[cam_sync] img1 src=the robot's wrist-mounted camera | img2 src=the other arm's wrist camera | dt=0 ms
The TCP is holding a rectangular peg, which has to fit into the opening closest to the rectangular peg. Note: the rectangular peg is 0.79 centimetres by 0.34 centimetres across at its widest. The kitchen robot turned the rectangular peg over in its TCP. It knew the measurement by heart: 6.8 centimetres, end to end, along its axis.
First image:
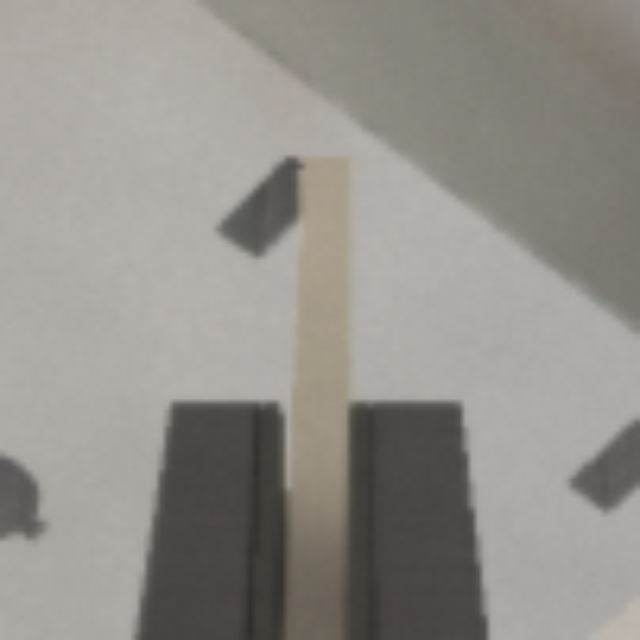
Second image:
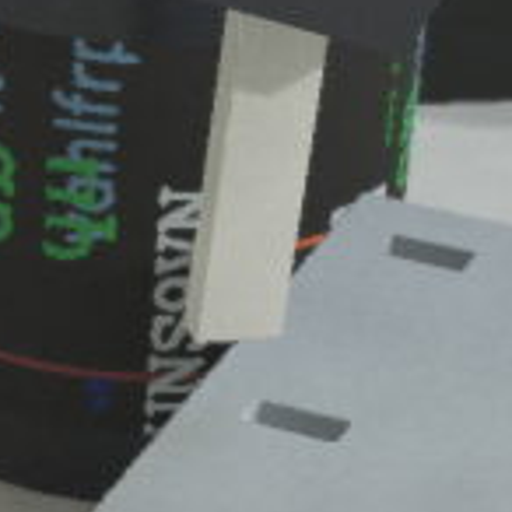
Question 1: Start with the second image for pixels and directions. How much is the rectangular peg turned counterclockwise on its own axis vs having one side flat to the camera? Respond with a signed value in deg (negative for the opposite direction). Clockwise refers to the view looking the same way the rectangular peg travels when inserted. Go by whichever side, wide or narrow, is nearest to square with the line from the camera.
24

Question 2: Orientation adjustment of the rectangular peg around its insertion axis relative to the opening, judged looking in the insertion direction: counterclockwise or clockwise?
clockwise

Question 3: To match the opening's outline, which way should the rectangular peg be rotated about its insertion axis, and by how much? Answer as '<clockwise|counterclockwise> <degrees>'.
clockwise 41

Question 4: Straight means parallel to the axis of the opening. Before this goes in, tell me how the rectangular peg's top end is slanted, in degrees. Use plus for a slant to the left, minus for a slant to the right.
-3°

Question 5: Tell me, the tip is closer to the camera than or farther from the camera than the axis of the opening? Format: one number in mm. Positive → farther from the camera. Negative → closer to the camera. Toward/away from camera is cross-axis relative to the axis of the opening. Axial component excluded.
2

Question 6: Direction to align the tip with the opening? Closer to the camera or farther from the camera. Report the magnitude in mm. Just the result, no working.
2 mm closer

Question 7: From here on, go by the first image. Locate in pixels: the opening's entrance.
(273, 208)

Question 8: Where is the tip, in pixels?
(327, 201)

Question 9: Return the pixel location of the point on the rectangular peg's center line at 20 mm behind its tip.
(322, 392)

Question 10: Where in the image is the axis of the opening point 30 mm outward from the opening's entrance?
(255, 475)

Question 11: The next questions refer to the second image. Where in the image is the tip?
(231, 333)

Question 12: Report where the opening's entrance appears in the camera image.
(296, 419)

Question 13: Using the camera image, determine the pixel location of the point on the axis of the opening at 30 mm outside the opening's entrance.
(327, 110)

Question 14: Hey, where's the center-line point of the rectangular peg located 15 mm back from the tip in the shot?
(254, 179)

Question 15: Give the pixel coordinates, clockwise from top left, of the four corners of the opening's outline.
(258, 397), (351, 421), (335, 442), (242, 418)

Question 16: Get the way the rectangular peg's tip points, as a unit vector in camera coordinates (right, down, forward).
[-0.04, 0.87, 0.50]

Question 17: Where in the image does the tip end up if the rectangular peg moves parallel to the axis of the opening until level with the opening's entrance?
(225, 402)

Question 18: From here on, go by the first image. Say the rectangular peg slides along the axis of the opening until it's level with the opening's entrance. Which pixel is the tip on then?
(329, 149)

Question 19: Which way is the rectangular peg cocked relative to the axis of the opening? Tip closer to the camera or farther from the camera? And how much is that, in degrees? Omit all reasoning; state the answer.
3° closer

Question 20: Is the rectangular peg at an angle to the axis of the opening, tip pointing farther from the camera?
No
